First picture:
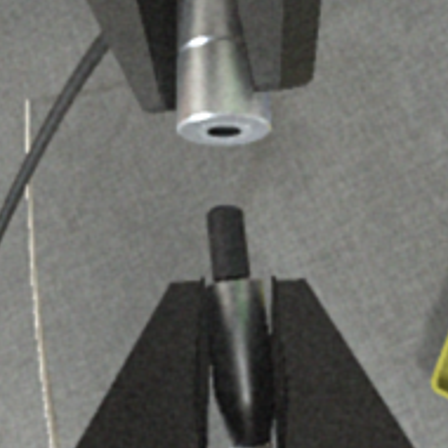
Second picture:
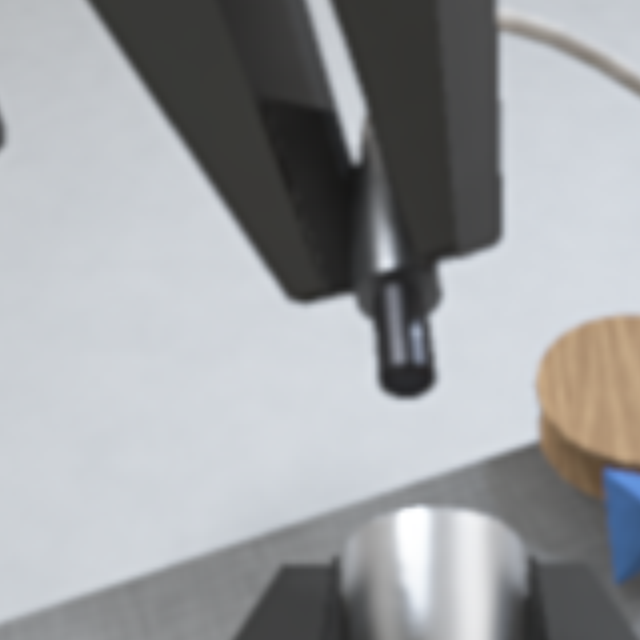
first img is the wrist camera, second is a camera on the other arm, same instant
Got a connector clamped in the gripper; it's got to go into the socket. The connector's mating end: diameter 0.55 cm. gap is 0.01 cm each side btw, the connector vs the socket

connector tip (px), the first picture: (223, 207)
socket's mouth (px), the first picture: (224, 131)
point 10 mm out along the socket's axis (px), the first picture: (225, 192)
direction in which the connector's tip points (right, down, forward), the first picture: [-0.11, -0.96, 0.25]
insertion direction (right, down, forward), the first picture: [-0.02, -0.97, 0.24]
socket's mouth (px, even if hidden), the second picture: (433, 549)
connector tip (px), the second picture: (408, 387)
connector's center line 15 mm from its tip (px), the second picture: (396, 268)
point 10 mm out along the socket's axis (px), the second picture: (433, 450)
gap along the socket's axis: 13.5 mm
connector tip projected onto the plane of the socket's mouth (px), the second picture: (407, 521)
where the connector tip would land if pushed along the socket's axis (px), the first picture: (222, 119)

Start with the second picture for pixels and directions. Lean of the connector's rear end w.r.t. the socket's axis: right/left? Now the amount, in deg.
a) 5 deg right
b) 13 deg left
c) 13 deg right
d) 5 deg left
d

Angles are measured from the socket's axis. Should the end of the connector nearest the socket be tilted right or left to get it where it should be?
left

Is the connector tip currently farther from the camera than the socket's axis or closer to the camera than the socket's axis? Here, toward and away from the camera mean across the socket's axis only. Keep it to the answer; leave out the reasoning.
closer

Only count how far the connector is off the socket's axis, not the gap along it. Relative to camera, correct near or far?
Far

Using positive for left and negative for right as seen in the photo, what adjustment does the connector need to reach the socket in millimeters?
-2.2 mm

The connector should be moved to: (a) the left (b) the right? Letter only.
b

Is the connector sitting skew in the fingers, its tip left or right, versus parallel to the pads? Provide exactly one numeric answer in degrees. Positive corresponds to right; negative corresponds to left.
5

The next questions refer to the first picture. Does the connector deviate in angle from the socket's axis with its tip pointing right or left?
left
